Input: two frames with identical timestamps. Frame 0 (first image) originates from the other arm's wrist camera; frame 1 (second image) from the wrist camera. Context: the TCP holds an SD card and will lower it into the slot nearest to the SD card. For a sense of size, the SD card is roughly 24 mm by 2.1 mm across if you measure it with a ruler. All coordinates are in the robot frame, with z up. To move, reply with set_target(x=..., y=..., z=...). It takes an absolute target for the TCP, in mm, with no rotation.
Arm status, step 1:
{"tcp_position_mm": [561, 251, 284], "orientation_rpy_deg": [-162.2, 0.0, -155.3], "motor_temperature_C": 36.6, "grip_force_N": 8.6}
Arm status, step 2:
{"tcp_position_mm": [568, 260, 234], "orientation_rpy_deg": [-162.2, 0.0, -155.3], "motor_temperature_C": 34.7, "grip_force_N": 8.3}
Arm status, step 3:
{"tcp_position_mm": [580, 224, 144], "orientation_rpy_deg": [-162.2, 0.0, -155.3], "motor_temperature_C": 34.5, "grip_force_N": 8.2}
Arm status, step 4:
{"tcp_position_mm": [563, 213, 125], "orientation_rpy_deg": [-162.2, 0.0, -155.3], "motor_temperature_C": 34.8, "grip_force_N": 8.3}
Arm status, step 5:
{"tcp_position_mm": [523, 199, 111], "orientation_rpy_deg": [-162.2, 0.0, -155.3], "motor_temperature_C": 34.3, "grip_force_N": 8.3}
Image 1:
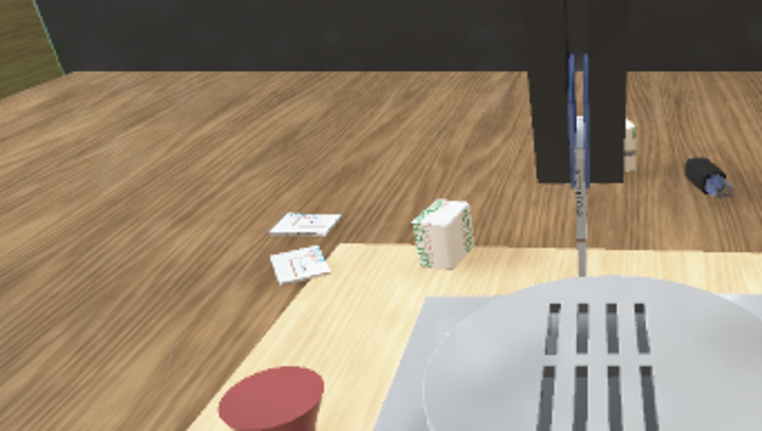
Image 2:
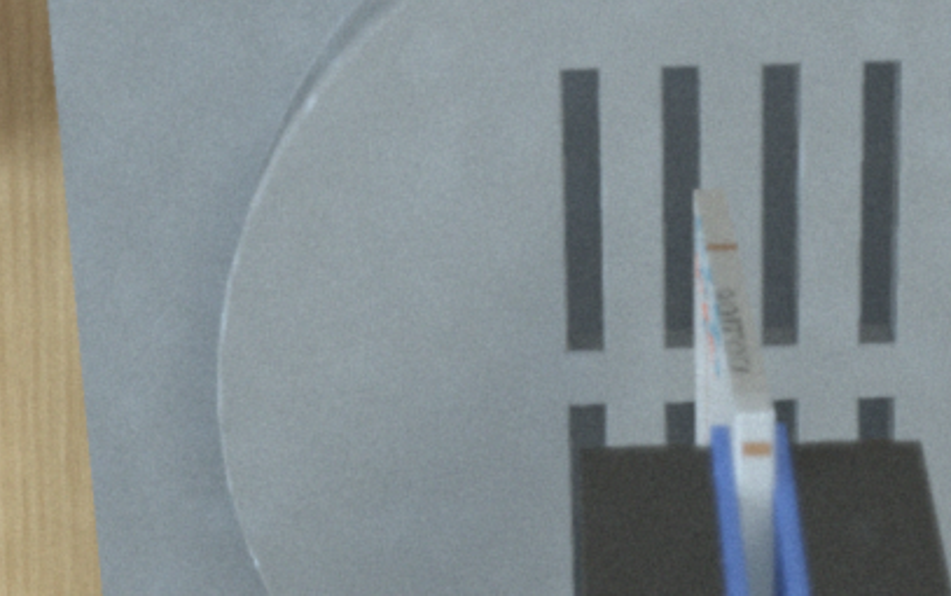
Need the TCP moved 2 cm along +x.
set_target(x=543, y=199, z=111)
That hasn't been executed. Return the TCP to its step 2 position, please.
set_target(x=568, y=260, z=234)
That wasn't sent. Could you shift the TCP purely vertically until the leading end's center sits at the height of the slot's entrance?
set_target(x=523, y=199, z=88)
